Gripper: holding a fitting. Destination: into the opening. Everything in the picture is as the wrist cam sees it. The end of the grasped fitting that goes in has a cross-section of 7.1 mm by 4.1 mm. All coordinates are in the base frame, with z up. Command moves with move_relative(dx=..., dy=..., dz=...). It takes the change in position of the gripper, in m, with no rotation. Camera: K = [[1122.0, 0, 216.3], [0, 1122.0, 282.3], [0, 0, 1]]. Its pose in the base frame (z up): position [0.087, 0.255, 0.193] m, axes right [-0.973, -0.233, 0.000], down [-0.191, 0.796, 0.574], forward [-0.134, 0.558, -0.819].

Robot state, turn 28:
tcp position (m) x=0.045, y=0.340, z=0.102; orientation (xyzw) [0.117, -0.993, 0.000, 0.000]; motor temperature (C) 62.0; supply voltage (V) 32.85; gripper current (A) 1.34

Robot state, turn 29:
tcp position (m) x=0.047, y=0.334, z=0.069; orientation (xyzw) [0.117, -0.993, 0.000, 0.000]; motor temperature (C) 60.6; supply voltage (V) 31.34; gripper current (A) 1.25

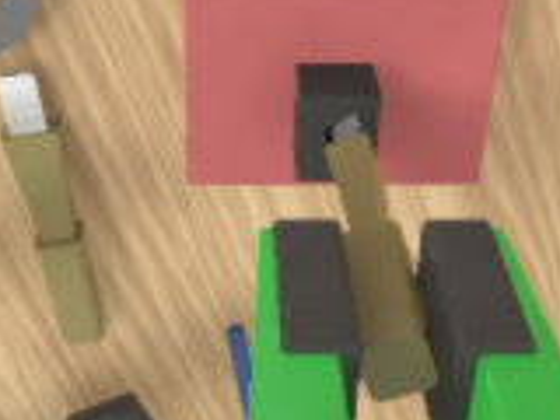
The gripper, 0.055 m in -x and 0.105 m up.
move_relative(dx=-0.055, dy=0.000, dz=0.105)
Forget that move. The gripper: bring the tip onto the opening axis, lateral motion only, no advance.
move_relative(dx=0.001, dy=0.001, dz=0.000)
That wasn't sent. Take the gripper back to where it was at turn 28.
move_relative(dx=-0.002, dy=0.006, dz=0.033)
